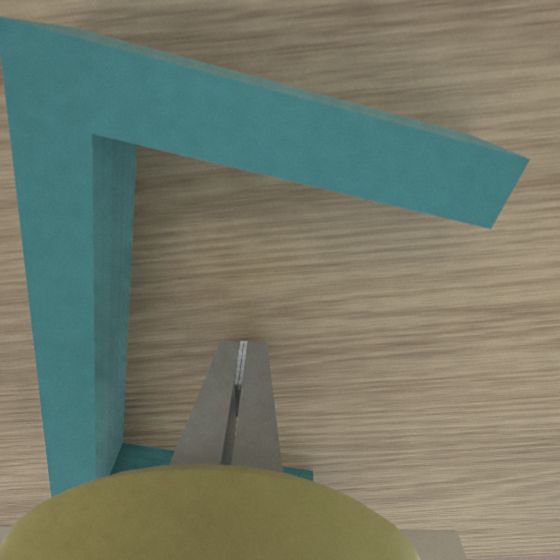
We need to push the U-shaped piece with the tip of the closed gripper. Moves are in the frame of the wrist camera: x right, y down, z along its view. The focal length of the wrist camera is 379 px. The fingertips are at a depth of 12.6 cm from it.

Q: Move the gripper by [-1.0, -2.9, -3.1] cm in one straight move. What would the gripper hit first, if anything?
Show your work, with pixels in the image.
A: Path of the gripper's tip: [244, 357] to [193, 268]
Height above the table: 0.5 cm to 1.7 cm
Nothing is in the way.
Answer: Nothing
